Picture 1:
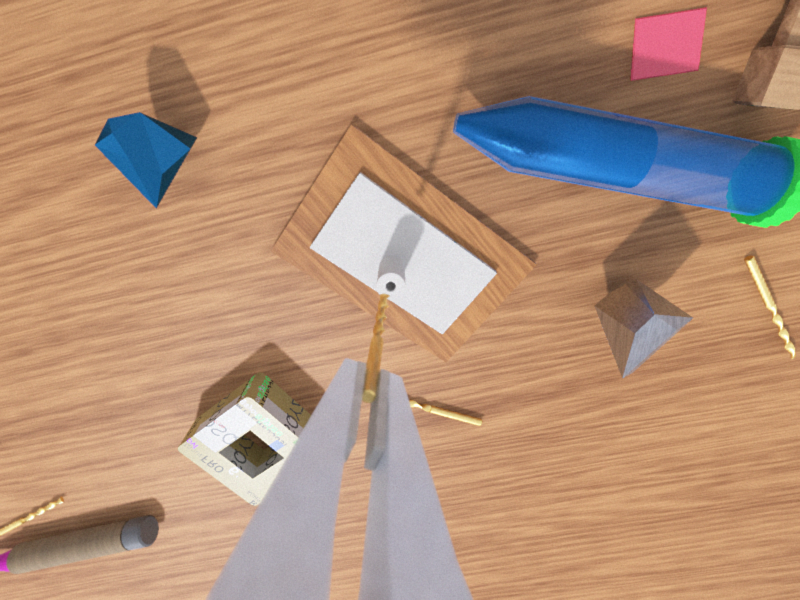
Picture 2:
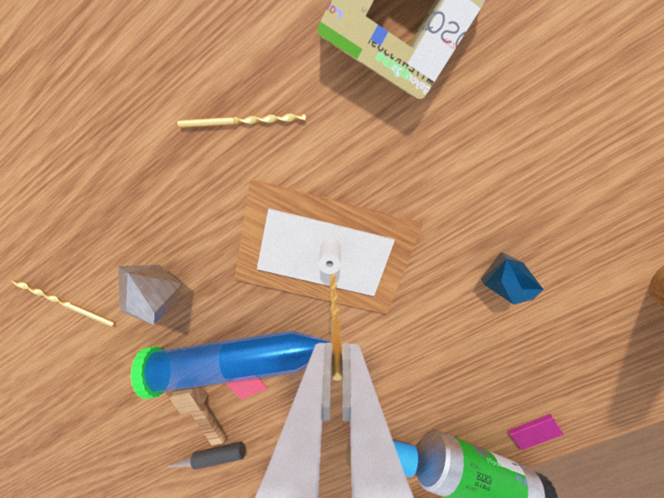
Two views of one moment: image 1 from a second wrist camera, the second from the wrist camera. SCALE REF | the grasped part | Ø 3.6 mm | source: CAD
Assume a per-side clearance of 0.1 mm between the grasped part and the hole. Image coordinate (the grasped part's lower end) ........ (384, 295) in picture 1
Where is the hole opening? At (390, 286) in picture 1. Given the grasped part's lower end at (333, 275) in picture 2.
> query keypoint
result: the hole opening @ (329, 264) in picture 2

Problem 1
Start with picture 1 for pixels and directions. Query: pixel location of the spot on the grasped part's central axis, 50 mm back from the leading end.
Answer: (372, 370)

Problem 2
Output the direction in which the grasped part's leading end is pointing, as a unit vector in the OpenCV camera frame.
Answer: [0.03, -0.39, 0.92]

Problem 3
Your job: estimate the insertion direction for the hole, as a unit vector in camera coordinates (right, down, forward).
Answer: [0.01, -0.44, 0.90]

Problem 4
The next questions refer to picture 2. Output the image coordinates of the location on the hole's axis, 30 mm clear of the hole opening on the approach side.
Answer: (327, 298)

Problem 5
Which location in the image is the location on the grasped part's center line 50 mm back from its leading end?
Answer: (336, 351)

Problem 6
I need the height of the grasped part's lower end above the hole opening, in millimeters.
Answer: 10.2 mm

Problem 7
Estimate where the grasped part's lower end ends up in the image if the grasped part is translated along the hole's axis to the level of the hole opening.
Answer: (333, 265)

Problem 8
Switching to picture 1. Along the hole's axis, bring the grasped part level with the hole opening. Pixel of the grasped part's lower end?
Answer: (385, 284)

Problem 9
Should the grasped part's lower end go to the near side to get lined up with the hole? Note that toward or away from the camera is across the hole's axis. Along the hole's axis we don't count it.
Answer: no

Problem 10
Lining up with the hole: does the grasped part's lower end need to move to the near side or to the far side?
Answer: far side

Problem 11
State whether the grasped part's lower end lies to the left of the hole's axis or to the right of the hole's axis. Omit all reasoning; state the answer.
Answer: left

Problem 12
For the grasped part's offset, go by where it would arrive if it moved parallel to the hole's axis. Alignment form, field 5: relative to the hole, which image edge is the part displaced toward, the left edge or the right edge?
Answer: Left edge

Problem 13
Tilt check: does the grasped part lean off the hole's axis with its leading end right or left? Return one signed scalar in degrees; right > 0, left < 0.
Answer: +1.7

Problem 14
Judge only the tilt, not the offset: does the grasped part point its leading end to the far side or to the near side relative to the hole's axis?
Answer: far side

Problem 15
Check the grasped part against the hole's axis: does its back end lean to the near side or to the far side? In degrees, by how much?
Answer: near side, 3.0 degrees

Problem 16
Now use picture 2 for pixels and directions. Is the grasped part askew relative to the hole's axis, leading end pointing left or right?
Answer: left
